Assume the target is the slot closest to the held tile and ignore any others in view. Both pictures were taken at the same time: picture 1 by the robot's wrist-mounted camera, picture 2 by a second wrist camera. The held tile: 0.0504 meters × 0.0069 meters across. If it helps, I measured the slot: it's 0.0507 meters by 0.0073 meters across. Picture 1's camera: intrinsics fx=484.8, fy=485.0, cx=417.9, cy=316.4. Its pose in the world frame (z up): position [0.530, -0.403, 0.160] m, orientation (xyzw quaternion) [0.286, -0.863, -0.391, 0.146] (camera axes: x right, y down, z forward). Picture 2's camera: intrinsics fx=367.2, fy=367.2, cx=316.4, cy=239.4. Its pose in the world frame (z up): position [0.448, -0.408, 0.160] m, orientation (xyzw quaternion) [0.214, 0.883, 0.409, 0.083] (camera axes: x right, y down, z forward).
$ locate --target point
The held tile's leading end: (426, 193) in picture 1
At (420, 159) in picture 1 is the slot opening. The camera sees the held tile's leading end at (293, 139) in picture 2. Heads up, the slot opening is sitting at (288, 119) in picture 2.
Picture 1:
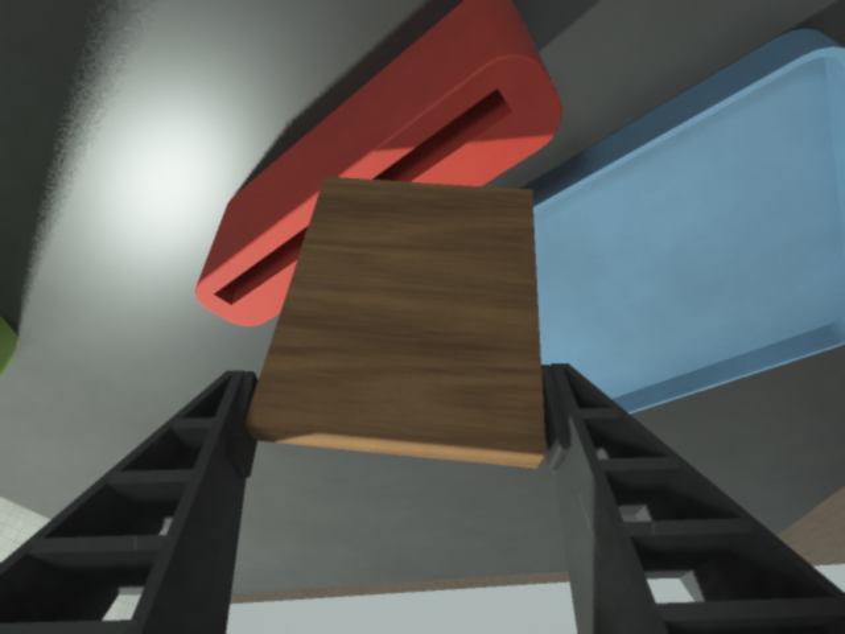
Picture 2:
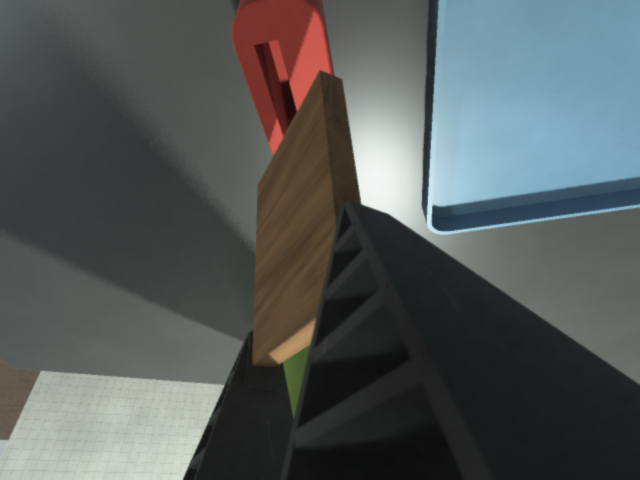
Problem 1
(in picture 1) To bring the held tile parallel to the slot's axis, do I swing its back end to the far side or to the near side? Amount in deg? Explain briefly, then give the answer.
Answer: Leading end at (426, 193)
50 mm back along its center line: (403, 371)
If it were straight, that would be at (437, 358)
The difference has a component of 14.4 px to the far side
At about 3.13 px/mm, that's 14.4 / 3.13 = 4.6 mm
Its back end leans asin(4.6 / 50) = 5° that way, so its leading end points to the near side
So: Near side, 5 deg
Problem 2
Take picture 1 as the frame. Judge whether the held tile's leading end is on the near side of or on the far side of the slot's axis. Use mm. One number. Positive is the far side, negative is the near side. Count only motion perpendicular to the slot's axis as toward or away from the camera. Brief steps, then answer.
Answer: Picture 1: leading end at (426, 193), slot at (420, 159)
Picture 2: leading end at (293, 139), slot at (288, 119)
Let g be the gap along the axis, d the offset away from picture 1's camera, and s the offset to the right in picture 1
s ≈ 1.1 mm
In picture 1 it looks 8.0 mm out along the axis: 0.52 g + 0.85 d - 0.01 s = 8.0
In picture 2 it looks 2.0 mm across the axis (right is positive): 0.96 d + 0.29 s = 2.0
Solving: g = 12.5 mm, d = 1.8 mm
So: 1.8
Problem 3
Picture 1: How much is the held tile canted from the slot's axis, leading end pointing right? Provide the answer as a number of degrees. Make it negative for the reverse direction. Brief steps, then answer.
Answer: Leading end at (426, 193)
50 mm back along its center line: (403, 371)
If it were straight, that would be at (437, 358)
The difference has a component of 36.1 px left
At about 5.43 px/mm, that's 36.1 / 5.43 = 6.6 mm
Its back end leans asin(6.6 / 50) = 8° that way, so its leading end points right
So: 8
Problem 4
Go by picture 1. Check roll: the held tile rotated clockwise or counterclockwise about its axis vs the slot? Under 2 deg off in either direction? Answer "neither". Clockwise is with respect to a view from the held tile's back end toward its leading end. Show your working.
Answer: Across its leading end, its midline runs from (326, 187) to (529, 200)
Matched to the slot, that would run from (354, 232) to (518, 144)
So it's rolled about 38° clockwise
So: Clockwise
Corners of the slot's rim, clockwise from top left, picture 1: (340, 201), (497, 88), (512, 111), (358, 217)
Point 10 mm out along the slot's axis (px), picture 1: (421, 181)
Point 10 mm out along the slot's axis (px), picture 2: (287, 135)
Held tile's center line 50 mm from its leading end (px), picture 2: (299, 281)
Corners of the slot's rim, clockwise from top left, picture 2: (253, 45), (277, 39), (313, 174), (296, 177)
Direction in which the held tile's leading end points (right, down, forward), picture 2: [-0.06, -0.85, 0.52]
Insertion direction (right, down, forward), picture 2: [-0.03, -0.76, 0.65]
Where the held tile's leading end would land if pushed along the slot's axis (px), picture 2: (294, 117)
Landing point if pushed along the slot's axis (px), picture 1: (425, 165)
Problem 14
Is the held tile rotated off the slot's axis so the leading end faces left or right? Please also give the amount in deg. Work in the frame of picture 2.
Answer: Left, 3 deg
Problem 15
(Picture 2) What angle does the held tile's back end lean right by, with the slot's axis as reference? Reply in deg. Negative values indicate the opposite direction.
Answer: 3
